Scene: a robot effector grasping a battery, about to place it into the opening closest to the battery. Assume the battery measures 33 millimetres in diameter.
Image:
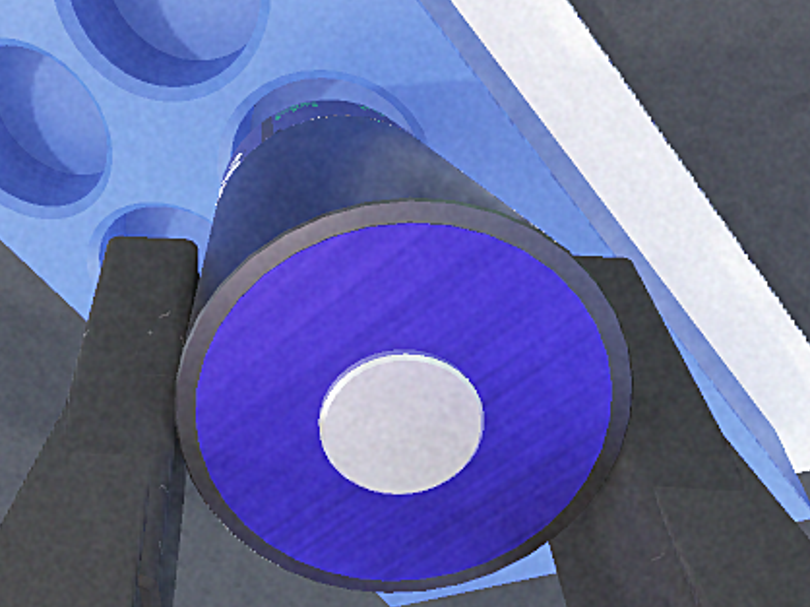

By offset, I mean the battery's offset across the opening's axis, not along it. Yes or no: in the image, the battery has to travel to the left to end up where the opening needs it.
Yes
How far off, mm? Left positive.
-2.2 mm
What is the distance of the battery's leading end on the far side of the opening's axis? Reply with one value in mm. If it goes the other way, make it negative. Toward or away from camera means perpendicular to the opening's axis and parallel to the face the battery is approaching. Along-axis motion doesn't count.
-3.7
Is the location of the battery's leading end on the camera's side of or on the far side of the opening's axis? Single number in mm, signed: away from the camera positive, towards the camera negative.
-3.7
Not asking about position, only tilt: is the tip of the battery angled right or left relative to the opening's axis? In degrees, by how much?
Left, 9.1 deg
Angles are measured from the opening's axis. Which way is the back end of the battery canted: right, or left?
It's canted right.
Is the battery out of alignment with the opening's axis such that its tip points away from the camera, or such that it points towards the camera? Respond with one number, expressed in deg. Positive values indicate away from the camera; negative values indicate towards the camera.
18.3
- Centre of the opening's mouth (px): (320, 176)
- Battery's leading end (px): (323, 206)
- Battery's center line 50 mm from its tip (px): (374, 351)
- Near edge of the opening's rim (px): (351, 87)
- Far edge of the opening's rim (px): (294, 251)
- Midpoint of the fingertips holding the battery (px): (354, 300)
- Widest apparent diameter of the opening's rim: 195 px
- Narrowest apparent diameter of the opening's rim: 173 px
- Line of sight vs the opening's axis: 28.3 deg
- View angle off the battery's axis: 15.6 deg
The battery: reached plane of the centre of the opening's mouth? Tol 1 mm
No
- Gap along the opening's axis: 15.9 mm
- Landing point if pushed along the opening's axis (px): (338, 162)
